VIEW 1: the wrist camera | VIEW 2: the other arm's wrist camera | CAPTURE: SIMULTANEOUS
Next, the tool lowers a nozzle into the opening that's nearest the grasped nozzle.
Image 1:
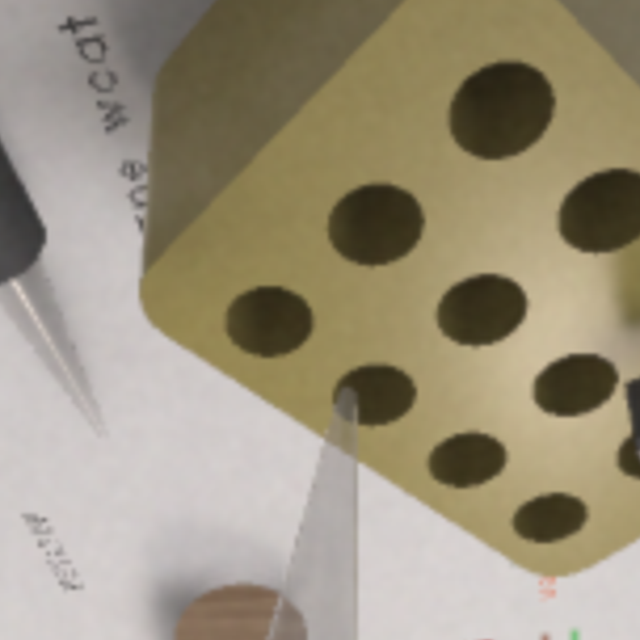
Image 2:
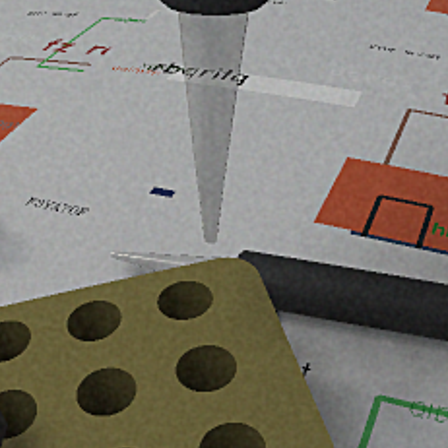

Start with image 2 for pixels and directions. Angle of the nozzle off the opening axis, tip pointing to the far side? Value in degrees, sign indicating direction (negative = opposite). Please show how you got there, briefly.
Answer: Tip at (210, 240)
30 mm back along its center line: (211, 79)
If it were straight, that would be at (196, 87)
The difference has a component of 8.1 px to the far side
At about 2.9 px/mm, that's 8.1 / 2.9 = 2.8 mm
Its rear end leans asin(2.8 / 30) = 5° that way, so its tip points to the near side
Final answer: -5

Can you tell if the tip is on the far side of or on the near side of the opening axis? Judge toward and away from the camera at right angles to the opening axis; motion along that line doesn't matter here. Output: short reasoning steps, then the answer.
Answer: Image 2: tip at (210, 240), opening at (206, 368)
Image 1: tip at (347, 395), opening at (375, 226)
Let g be the gap along the axis, d the offset away from image 2's camera, and s the offset to the right in image 2
s ≈ 3.8 mm
In image 2 it looks 22.1 mm out along the axis: 0.65 g + 0.76 d - 0.01 s = 22.1
In image 1 it looks -4.3 mm across the axis (right is positive): -0.83 d - 0.56 s = -4.3
Solving: g = 31.0 mm, d = 2.6 mm
Final answer: far side
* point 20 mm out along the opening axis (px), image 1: (381, 337)
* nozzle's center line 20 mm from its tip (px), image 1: (329, 526)
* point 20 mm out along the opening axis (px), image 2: (196, 297)
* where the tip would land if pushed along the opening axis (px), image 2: (223, 356)
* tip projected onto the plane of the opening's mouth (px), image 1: (341, 218)

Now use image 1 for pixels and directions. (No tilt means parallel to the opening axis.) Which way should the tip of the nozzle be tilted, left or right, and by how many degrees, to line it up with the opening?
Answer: Left, 7 degrees

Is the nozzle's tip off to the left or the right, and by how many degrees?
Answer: The right, 7°
